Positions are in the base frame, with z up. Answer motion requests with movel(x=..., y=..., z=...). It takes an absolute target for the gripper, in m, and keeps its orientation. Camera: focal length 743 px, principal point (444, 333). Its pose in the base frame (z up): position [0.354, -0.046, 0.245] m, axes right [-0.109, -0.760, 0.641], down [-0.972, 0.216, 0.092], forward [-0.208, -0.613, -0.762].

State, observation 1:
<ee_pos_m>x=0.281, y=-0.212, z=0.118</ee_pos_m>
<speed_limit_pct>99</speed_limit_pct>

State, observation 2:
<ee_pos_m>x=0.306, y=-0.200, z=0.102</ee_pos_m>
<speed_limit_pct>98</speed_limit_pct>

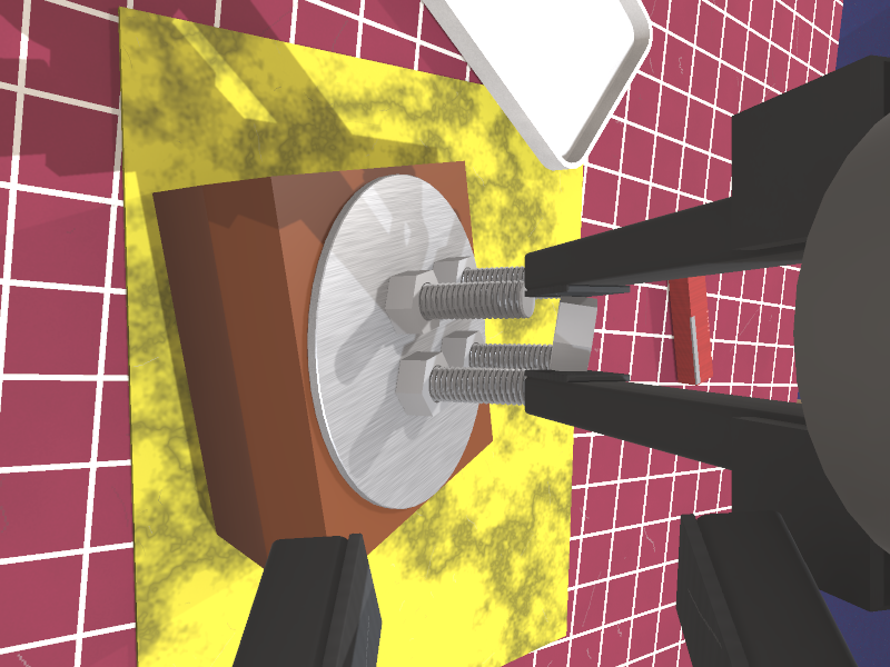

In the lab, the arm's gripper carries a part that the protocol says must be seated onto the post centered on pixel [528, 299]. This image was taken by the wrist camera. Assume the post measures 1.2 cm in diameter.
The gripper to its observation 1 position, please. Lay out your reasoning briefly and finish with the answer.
Now at x=0.306, y=-0.200, z=0.102
Move by x=-0.025, y=-0.012, z=0.016
x: 0.306 - 0.025 = 0.281
y: -0.200 - 0.012 = -0.212
z: 0.102 + 0.016 = 0.118
So: movel(x=0.281, y=-0.212, z=0.118)
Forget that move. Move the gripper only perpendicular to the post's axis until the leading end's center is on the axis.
movel(x=0.312, y=-0.215, z=0.095)
